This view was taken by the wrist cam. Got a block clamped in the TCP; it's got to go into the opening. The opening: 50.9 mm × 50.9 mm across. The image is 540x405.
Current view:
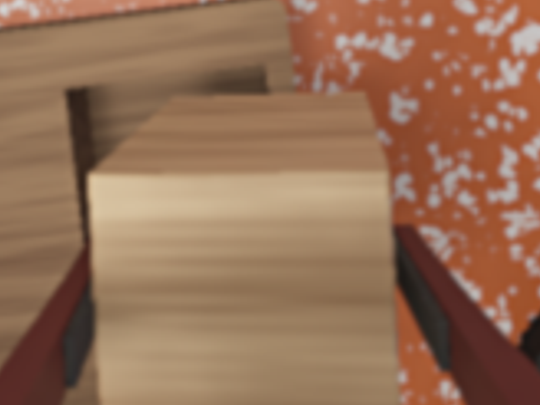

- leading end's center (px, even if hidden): [272, 190]
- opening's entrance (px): [176, 177]
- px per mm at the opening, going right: 4.0
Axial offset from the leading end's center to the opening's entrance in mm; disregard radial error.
Can't tell exactly at this size: about 0 to 13 mm. A closer look would help.
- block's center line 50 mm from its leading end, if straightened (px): [286, 273]
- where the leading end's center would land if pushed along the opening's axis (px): [271, 182]
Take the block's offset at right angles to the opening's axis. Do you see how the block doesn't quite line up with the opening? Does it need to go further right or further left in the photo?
It needs to go further left.
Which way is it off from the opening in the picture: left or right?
Right
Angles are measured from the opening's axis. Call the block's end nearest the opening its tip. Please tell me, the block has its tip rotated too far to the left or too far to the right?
Too far to the right.
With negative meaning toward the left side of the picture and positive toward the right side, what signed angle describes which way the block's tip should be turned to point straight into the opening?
-7°
